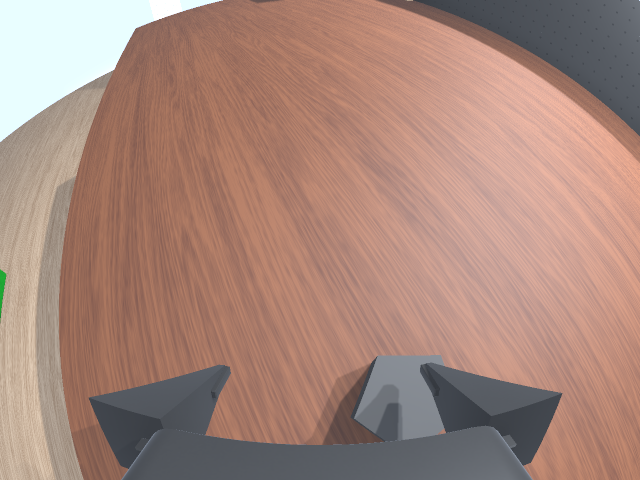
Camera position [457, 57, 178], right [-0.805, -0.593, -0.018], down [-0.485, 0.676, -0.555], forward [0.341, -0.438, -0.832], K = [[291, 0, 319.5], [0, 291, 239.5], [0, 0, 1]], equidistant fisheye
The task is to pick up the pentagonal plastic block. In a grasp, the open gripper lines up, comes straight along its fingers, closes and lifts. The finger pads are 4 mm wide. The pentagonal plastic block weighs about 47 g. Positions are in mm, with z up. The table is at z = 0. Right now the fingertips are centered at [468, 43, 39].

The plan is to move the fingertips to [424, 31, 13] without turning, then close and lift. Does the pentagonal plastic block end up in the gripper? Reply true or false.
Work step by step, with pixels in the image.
Open fingertips: [320, 408] and [476, 392]
Their height above the table: 13 mm
Way in: clear.
The fingers overlap it by 15 mm from their tips.
Width at the pads: 57 mm
Once gripped, the pads press on it head-on.
Weight: about 47 g
Center of mass: [404, 401]
The pads can hold that.
Answer: true
